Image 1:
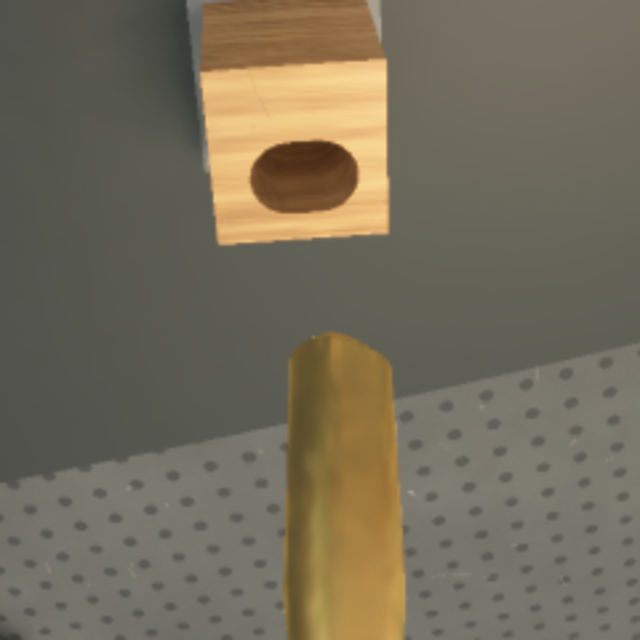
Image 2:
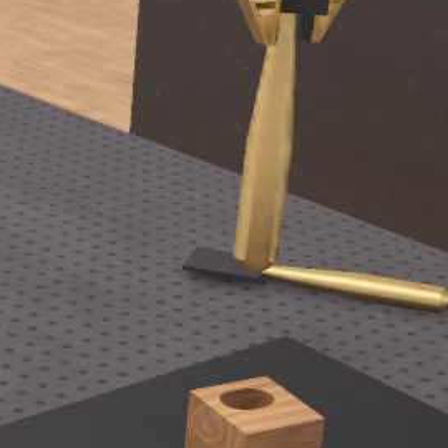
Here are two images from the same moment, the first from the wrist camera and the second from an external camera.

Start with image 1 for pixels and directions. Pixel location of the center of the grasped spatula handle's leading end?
(340, 351)
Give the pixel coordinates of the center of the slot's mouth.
(304, 177)
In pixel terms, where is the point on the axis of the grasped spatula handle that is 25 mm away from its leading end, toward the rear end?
(342, 468)
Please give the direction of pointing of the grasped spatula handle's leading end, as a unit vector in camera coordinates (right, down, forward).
[0.05, -0.66, 0.75]
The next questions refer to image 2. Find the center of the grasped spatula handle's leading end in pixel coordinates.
(254, 267)
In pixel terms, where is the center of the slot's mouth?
(247, 399)
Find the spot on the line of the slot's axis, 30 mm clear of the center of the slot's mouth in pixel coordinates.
(254, 328)
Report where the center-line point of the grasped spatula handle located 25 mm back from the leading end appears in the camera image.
(262, 203)
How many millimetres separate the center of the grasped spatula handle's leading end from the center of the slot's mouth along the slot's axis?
54.9 mm
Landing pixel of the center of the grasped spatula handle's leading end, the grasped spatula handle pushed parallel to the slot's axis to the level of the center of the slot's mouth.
(240, 399)
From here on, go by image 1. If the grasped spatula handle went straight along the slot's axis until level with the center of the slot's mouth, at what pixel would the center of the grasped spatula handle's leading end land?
(316, 180)
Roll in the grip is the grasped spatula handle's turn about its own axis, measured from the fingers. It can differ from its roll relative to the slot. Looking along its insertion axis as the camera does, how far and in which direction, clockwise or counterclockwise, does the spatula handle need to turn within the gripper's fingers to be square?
It needs to turn 28° counterclockwise in the fingers.
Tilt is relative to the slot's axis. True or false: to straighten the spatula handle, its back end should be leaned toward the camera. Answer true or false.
true
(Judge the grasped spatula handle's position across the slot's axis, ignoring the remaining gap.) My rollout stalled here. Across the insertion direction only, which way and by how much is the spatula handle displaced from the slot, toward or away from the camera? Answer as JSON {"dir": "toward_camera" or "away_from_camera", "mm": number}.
{"dir": "away_from_camera", "mm": 1.1}
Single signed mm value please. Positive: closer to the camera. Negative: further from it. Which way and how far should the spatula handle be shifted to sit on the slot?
1.1
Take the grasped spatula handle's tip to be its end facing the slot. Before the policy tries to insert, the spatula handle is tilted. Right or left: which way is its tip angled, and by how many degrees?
Right, 4 degrees
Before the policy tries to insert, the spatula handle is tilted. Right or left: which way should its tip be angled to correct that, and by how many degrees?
Left, 4 degrees
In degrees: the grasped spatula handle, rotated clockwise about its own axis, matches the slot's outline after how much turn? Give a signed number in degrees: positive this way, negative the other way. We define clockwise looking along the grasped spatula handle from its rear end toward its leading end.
-28
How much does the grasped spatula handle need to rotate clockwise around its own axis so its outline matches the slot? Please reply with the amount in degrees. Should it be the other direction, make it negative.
-28
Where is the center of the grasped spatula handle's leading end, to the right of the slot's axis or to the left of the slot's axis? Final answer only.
Right
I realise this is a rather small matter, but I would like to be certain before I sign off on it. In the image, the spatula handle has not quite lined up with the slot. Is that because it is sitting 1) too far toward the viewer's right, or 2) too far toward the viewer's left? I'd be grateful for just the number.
1
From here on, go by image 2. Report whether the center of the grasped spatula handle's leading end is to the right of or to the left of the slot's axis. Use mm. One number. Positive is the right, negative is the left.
-2.4
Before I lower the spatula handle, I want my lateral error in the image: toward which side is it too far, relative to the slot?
The left.
